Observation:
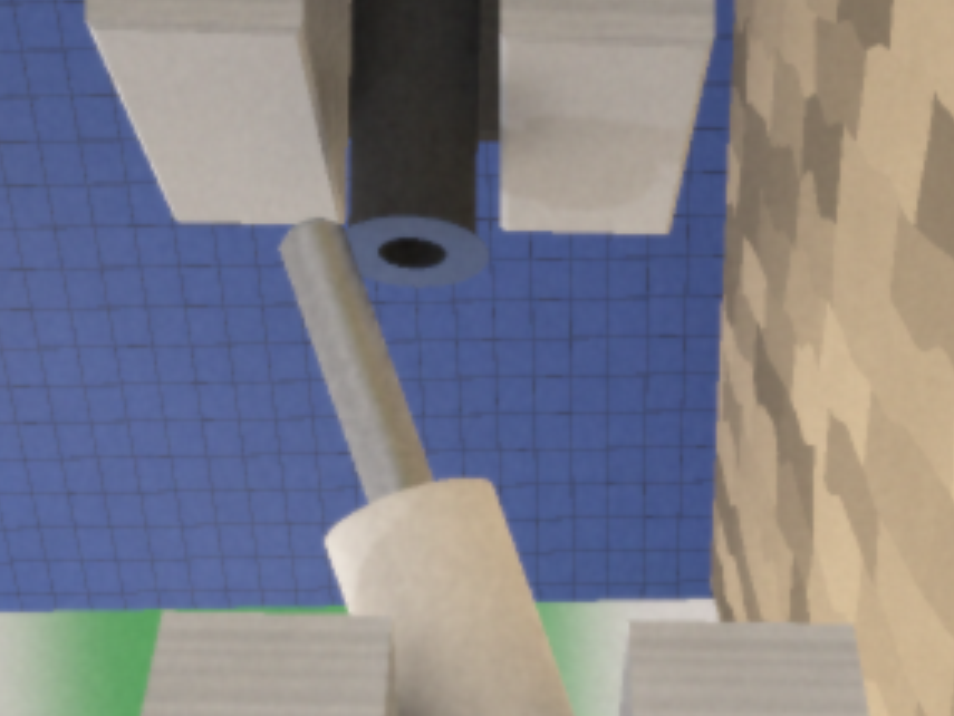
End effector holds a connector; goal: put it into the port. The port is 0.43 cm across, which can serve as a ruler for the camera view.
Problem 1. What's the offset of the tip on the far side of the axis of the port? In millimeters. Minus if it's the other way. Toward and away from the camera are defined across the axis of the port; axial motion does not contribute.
-5

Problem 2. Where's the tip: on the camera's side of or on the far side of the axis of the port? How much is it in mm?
5 mm to the camera's side
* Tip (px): [309, 231]
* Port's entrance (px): [412, 252]
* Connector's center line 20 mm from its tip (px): [421, 548]
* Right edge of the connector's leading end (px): [332, 225]
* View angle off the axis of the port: 65 degrees
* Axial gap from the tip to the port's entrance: 1 mm
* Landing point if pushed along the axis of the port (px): [310, 207]
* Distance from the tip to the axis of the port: 8 mm
